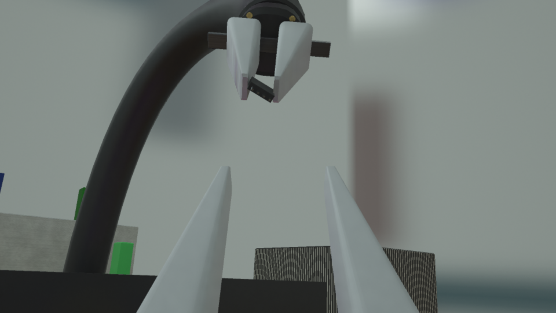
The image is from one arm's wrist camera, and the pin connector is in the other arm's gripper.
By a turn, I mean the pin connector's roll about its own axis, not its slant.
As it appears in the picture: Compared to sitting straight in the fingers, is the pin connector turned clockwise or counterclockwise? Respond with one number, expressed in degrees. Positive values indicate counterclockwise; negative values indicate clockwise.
-27
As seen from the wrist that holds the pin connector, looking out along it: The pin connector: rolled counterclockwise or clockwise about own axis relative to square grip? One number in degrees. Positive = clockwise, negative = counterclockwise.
-27
